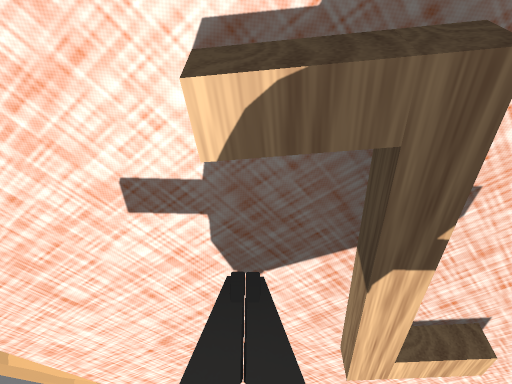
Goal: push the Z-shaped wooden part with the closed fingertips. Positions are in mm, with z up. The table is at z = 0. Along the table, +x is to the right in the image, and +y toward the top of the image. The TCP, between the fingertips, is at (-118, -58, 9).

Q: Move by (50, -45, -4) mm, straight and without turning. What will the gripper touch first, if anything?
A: The Z-shaped wooden part

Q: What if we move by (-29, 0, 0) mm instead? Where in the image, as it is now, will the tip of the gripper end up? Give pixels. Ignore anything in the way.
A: (161, 285)

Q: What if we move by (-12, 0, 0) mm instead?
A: (211, 285)
